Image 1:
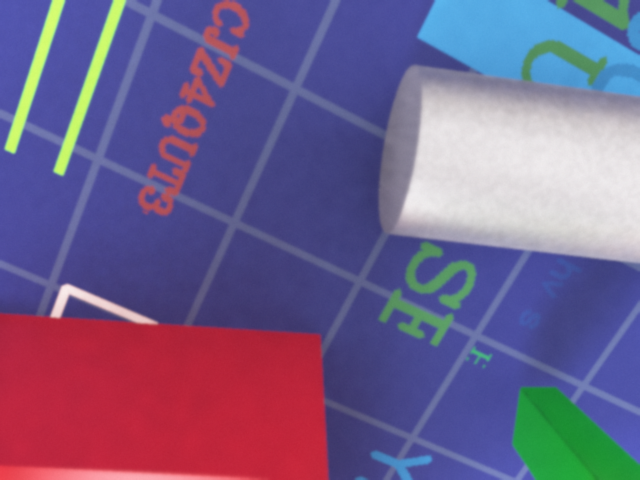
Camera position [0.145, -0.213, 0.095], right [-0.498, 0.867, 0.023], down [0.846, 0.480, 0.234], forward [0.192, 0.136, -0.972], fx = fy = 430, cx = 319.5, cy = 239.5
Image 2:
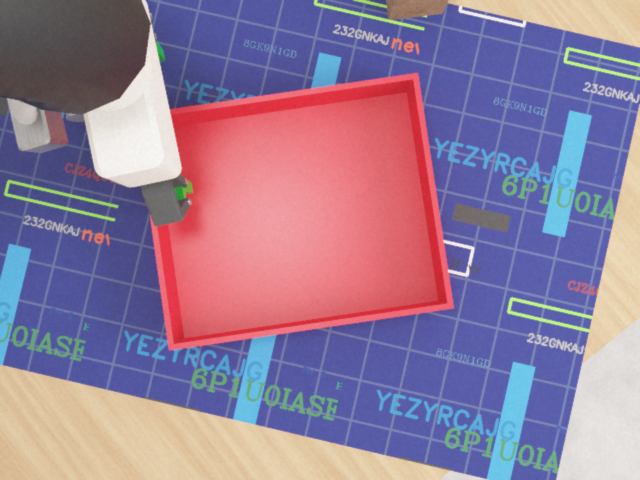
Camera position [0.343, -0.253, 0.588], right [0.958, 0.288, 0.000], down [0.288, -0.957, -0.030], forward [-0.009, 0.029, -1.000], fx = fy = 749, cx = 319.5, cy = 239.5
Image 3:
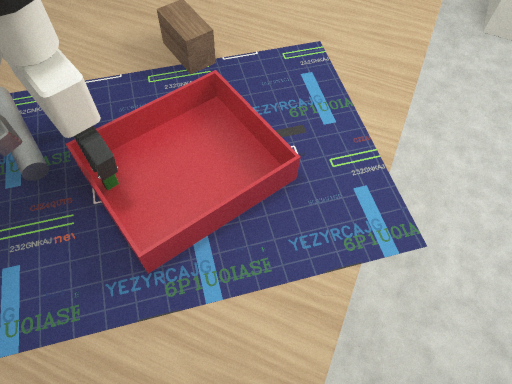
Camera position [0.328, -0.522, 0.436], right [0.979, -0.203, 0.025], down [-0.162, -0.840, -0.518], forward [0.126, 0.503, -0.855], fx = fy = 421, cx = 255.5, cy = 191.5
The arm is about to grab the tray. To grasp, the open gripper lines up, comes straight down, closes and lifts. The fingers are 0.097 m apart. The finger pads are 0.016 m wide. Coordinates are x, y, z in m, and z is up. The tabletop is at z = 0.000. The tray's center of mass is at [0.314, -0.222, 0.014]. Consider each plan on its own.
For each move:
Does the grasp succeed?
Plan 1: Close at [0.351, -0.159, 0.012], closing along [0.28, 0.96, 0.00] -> No.
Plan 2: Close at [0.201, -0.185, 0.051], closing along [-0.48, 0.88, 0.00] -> No.
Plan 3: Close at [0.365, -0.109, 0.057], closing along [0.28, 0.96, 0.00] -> No.
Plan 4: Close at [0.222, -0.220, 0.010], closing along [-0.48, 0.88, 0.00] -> Yes.
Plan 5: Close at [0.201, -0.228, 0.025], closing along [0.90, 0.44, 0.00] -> Yes.
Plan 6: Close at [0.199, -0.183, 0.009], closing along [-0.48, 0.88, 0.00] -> Yes.
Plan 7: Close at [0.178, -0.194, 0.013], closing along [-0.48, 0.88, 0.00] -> No.
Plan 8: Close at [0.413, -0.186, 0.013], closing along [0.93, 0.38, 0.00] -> Yes.
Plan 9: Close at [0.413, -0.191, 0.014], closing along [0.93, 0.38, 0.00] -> Yes.
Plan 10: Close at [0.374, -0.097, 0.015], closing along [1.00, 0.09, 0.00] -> No.
